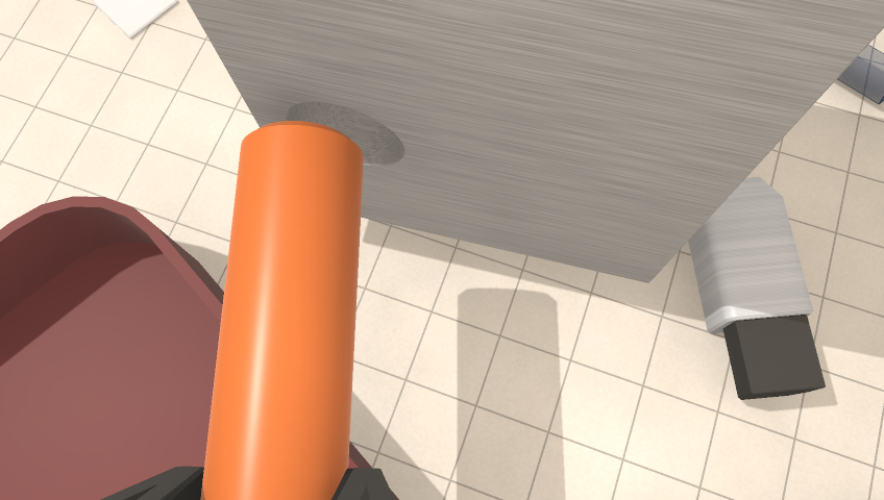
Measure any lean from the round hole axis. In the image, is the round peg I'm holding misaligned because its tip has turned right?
No
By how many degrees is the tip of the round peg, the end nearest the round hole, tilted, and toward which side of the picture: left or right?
13° to the left
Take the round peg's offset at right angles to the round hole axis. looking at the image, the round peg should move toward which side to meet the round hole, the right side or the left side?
the right side
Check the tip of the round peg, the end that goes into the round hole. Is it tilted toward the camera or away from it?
Away from it
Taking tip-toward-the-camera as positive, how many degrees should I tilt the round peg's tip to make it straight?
4 degrees
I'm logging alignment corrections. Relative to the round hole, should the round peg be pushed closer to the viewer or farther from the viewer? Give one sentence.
It should be pushed farther from the viewer.
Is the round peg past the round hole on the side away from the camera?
No
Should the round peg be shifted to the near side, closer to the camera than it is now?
No
